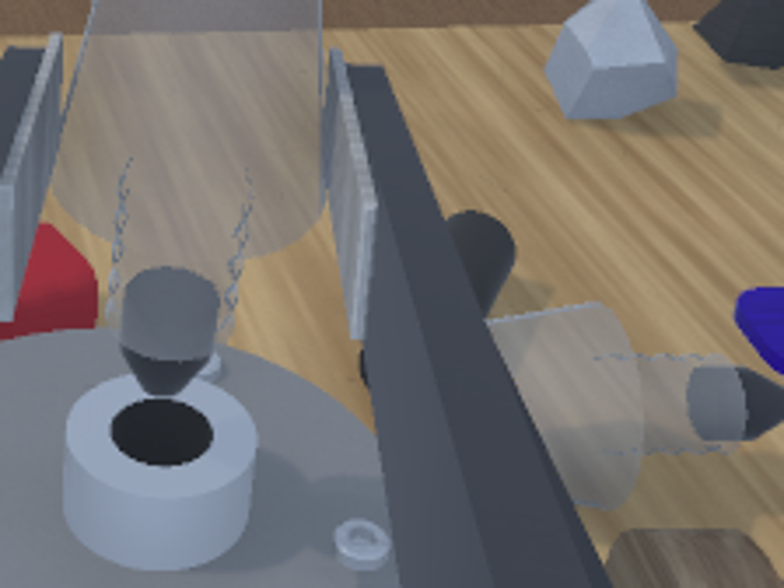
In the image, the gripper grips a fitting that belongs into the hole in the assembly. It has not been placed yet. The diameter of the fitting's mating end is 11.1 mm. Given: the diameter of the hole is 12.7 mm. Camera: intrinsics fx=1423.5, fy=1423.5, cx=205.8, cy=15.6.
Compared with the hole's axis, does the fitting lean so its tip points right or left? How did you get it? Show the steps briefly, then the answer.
Tip at (161, 382)
30 mm back along its center line: (188, 172)
If it were straight, that would be at (179, 159)
The difference has a component of 9.3 px right
At about 9.08 px/mm, that's 9.3 / 9.08 = 1.0 mm
Its top leans asin(1.0 / 30) = 2° that way, so its tip points left
So: Left
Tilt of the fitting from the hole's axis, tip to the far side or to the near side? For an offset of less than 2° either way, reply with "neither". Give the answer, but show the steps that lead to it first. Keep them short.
If it were straight, the fitting would be seen about 53° from end-on
It's seen about 48° from end-on
Its top leans 53 - 48 = 5° to the near side, so its tip points to the far side
So: Far side
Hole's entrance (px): (161, 431)
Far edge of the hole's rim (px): (164, 398)
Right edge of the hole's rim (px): (213, 435)
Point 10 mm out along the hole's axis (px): (167, 363)
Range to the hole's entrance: 18.1 cm
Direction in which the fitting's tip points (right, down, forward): [-0.11, 0.88, 0.46]
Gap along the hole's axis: 8.4 mm
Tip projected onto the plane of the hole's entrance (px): (156, 439)
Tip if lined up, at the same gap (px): (166, 374)
